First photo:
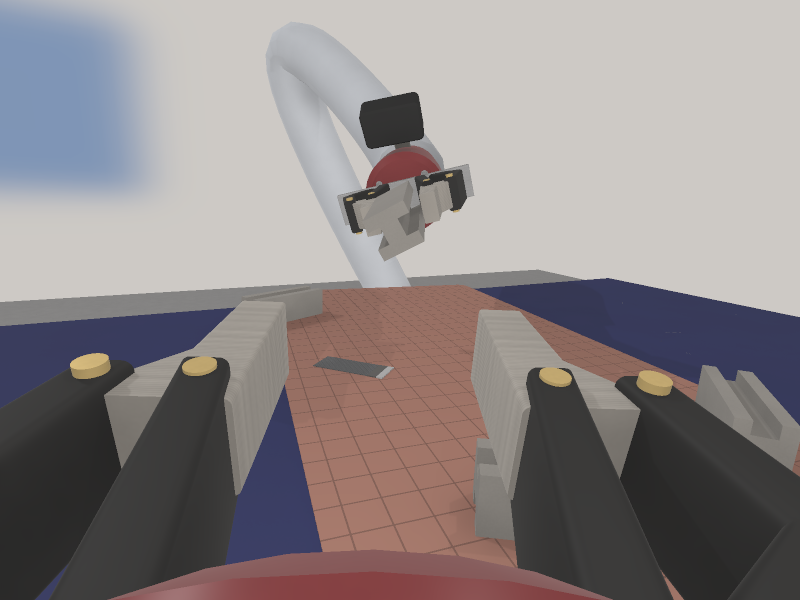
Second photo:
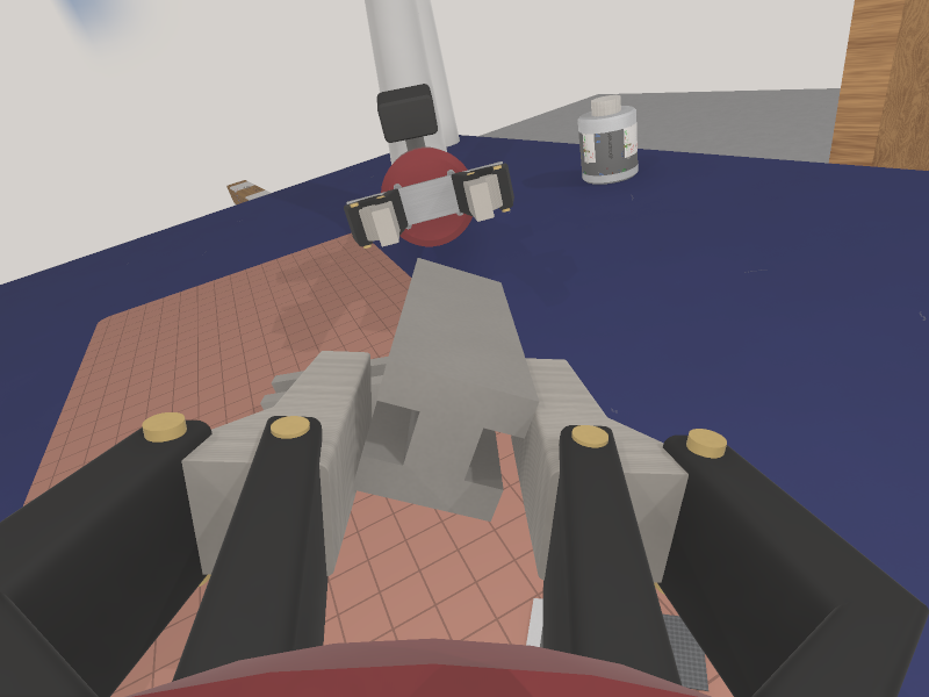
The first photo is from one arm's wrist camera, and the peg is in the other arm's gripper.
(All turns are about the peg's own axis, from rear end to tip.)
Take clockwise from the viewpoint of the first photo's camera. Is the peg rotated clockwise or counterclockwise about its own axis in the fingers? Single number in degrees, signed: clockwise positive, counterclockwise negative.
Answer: -14.3
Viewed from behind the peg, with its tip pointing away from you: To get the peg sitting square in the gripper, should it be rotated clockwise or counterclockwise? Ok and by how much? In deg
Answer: 14.3 deg counterclockwise
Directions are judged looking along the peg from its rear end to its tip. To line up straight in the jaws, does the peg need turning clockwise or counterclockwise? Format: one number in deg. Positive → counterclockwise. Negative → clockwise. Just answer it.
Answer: 14.3
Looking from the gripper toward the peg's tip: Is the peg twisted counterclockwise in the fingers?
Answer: no
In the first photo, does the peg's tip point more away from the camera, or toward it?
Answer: toward
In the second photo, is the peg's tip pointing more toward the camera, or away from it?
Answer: away
